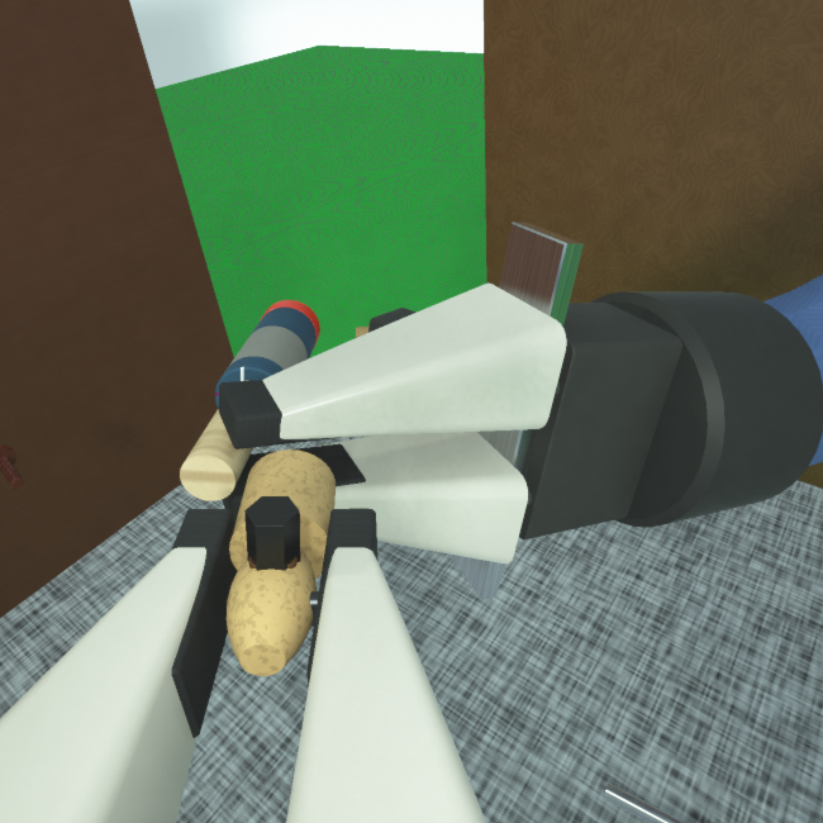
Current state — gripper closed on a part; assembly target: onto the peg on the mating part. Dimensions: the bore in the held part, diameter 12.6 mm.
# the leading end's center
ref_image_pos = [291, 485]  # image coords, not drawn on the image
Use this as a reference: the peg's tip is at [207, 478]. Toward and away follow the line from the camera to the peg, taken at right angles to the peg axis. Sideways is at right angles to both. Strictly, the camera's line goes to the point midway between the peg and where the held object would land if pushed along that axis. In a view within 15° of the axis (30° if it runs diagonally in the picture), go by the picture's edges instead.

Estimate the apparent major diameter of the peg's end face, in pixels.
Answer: 57 px
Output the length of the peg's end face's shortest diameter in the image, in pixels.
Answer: 44 px
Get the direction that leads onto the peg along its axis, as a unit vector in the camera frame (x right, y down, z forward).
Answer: [0.02, -0.42, 0.91]
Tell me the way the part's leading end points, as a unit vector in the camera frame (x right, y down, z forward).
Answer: [-0.07, -0.44, 0.89]
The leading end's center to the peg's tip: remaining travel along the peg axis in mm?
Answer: 3.1 mm
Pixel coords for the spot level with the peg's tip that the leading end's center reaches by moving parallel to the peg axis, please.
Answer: [294, 477]
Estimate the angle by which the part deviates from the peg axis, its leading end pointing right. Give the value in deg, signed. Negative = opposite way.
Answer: -5.6
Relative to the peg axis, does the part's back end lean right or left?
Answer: right
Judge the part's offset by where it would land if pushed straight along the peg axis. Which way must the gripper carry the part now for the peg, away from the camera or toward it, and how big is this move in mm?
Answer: Away from the camera, 8.8 mm.
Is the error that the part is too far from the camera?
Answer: No
